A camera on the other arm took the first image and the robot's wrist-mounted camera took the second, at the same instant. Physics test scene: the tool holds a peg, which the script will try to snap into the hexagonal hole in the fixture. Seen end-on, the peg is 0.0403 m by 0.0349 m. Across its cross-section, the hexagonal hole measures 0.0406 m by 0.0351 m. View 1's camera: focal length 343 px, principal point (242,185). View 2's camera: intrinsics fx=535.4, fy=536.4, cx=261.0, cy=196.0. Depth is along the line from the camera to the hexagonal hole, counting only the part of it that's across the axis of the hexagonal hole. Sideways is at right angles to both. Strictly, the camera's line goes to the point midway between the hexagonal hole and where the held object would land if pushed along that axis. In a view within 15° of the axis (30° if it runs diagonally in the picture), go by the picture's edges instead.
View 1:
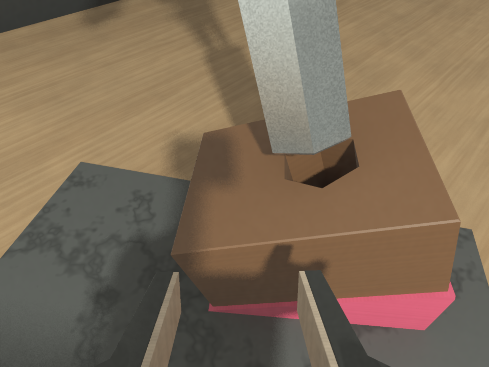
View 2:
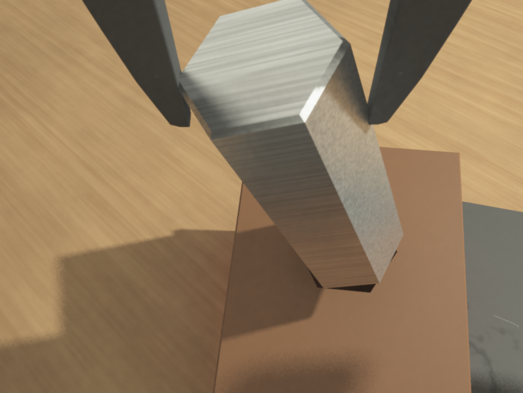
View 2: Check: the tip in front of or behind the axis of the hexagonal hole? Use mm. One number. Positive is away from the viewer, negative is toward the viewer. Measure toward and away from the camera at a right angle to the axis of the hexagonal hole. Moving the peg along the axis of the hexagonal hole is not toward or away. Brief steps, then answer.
View 2: tip at (349,242), hexagonal hole at (345,247)
View 1: tip at (309,139), hexagonal hole at (319,158)
Let g be the gap along the axis, d the offset away from view 2's camera, and s the offset to the right in view 2
s ≈ 0.6 mm
In view 2 it looks 2.1 mm out along the axis: 0.34 g + 0.94 d = 2.1
In view 1 it looks 9.9 mm out along the axis: 0.75 g - 0.21 d - 0.63 s = 9.9
Solving: g = 13.0 mm, d = -2.5 mm
Answer: -2.5
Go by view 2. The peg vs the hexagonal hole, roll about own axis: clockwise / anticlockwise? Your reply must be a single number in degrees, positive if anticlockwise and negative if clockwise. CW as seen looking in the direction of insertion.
6
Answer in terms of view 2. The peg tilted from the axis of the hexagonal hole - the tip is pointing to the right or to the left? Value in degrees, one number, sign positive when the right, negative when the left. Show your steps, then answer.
Tip at (349,242)
50 mm back along its center line: (316,178)
If it were straight, that would be at (367,183)
The difference has a component of 50.5 px to the left
At about 3.43 px/mm, that's 50.5 / 3.43 = 14.7 mm
Its tail end leans asin(14.7 / 50) = 17° that way, so its tip points to the right
Answer: 17
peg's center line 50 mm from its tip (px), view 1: (289,26)
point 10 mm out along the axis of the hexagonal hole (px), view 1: (315,143)
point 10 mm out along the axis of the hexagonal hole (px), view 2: (348,238)
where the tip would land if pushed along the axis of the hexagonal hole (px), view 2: (345,253)
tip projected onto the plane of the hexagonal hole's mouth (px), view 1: (314,159)
